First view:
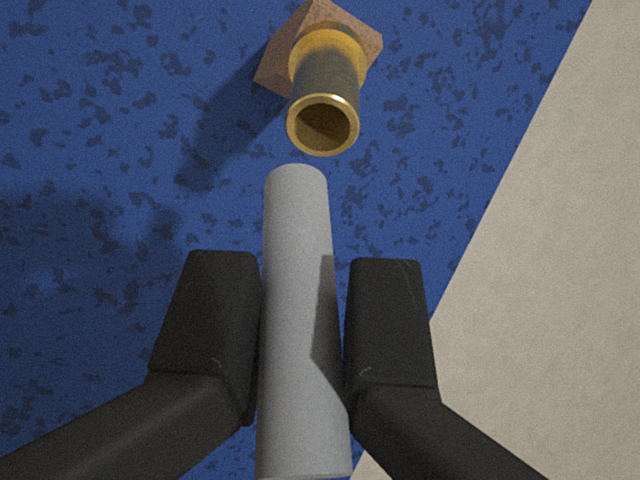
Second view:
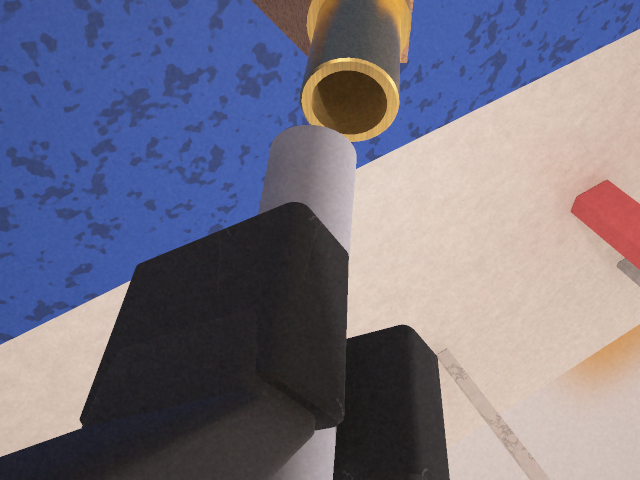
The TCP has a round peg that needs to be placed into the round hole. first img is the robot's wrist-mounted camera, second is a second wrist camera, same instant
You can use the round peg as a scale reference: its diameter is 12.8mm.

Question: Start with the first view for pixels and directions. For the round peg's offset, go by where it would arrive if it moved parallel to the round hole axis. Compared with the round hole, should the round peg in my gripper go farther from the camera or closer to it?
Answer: It should go closer to the camera.

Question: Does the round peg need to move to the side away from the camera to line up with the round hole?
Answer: No

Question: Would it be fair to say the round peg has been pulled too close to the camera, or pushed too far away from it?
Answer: pushed

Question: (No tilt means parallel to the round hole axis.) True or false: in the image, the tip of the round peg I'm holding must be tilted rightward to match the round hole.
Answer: True

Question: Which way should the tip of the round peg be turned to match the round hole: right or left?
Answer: Right

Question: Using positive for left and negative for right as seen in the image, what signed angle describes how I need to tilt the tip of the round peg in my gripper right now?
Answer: -7°

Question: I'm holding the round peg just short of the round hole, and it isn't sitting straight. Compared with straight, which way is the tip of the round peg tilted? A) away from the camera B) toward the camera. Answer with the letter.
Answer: B

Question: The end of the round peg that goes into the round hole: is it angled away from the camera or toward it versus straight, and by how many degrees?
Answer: Toward the camera, 2°

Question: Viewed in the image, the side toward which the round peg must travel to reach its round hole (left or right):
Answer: Right
